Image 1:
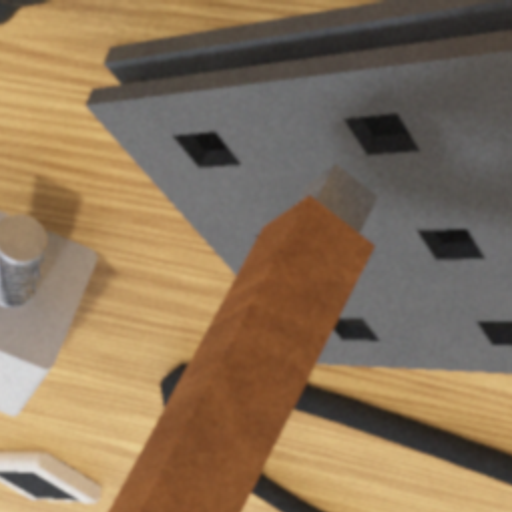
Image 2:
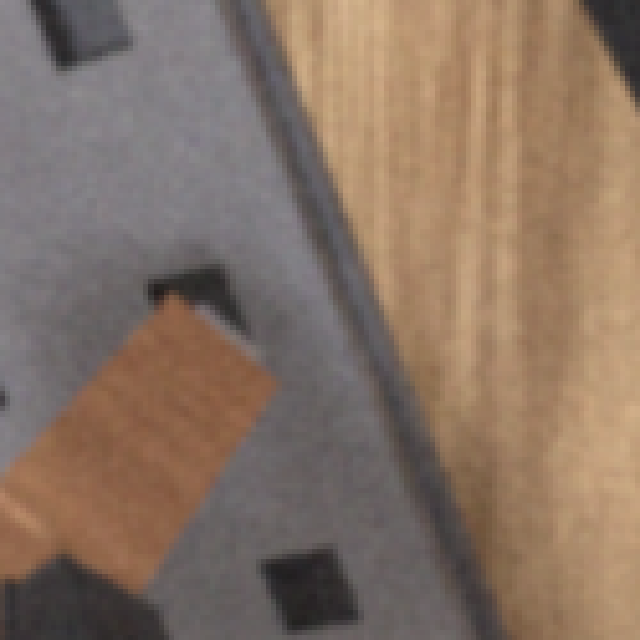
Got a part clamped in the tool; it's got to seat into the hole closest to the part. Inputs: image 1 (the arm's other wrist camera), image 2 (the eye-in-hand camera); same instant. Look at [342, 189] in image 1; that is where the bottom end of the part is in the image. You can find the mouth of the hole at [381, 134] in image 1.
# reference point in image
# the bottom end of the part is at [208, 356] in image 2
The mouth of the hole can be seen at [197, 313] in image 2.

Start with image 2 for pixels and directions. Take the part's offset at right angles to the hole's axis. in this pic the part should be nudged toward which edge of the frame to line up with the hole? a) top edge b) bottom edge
b
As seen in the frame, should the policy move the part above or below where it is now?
Below
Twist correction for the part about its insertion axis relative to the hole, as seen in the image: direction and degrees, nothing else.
clockwise 30.8°
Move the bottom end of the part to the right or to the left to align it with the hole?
left
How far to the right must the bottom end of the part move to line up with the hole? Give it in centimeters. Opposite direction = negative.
-0.5
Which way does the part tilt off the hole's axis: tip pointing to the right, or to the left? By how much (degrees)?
left, 5.9 deg
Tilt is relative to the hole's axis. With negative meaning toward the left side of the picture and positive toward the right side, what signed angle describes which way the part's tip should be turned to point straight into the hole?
+5.9°
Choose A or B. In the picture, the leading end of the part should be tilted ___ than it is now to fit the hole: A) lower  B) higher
B
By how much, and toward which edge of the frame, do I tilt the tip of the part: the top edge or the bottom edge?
5.7° toward the top edge
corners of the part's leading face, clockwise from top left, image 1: [306, 183], [336, 162], [378, 196], [347, 215]
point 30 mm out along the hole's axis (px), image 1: [310, 338]
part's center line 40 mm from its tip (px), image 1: [200, 458]
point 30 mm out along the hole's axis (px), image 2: [67, 447]
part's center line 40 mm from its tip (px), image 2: [73, 525]
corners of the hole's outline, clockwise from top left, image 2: [143, 284], [220, 261], [252, 341], [175, 362]
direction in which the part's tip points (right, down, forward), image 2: [0.31, -0.30, 0.90]
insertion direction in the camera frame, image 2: [0.41, -0.38, 0.83]
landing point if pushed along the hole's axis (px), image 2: [254, 306]
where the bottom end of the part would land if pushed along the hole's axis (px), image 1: [371, 108]
